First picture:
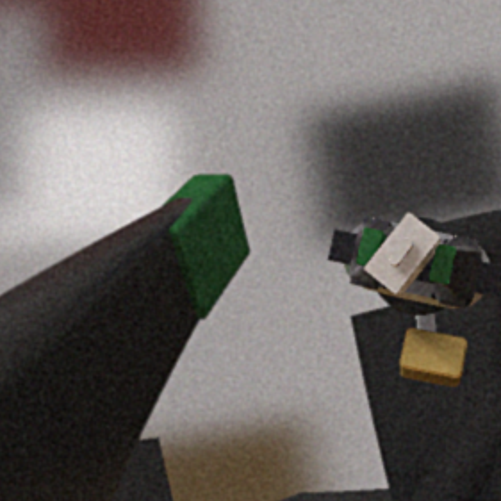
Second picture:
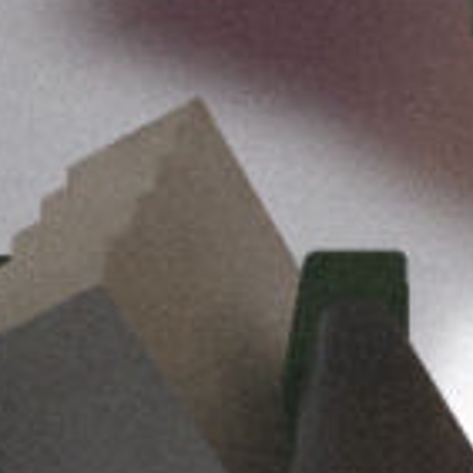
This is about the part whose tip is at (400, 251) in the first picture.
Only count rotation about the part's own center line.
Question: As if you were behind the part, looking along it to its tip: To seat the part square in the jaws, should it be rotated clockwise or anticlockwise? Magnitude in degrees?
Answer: clockwise, 26°
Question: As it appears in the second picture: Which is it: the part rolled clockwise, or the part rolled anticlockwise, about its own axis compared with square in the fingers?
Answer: anticlockwise
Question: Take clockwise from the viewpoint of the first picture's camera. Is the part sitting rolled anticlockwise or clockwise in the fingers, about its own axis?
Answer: clockwise
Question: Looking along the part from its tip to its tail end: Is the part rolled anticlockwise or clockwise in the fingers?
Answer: clockwise
